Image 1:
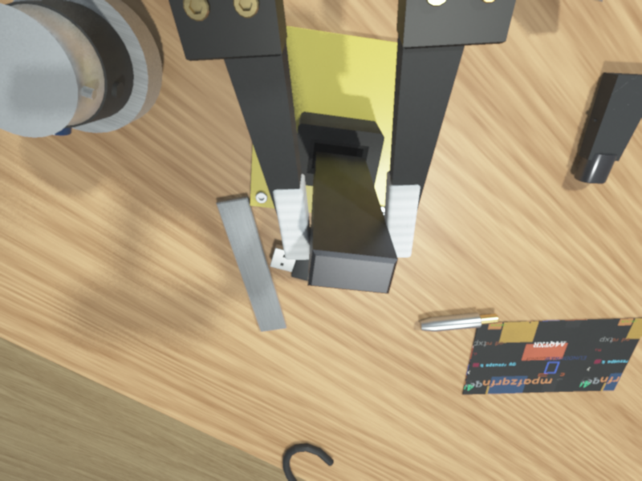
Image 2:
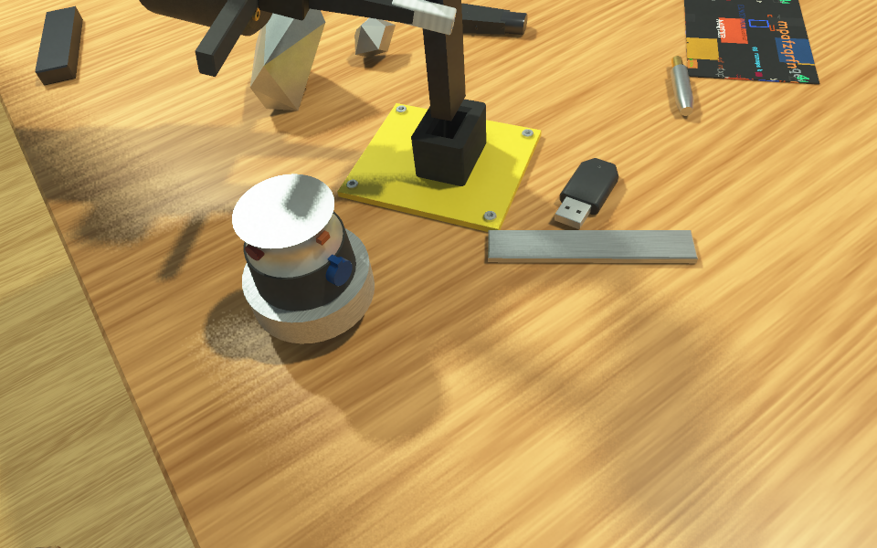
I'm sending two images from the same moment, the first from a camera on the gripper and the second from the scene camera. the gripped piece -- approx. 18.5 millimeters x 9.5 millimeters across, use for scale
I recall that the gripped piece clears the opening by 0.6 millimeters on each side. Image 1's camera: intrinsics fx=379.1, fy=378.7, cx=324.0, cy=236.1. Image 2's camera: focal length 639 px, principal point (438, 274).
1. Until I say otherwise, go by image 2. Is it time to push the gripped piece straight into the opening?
Yes. It's lined up and straight, so push it straight in.
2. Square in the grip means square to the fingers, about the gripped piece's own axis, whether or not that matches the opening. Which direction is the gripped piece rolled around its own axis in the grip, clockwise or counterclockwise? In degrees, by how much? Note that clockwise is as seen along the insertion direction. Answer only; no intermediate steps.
Clockwise, 10.6°
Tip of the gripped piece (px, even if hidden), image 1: (338, 166)
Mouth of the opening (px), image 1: (337, 160)
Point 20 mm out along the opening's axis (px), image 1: (339, 177)
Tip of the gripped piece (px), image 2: (448, 108)
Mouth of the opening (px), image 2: (449, 120)
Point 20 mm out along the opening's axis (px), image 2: (446, 83)
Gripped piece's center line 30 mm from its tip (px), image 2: (444, 47)
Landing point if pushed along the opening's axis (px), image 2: (449, 120)
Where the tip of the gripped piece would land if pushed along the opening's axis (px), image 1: (338, 160)
